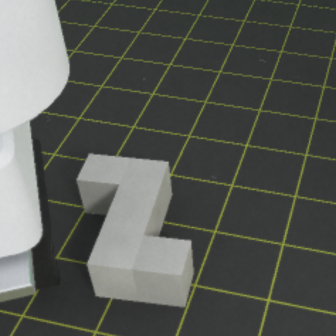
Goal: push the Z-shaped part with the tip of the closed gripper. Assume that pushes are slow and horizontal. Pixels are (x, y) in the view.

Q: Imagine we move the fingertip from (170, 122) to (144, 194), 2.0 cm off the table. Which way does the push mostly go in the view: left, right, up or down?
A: down

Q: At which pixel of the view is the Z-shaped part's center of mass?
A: (134, 225)

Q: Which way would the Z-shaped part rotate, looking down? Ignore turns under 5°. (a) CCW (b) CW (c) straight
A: c
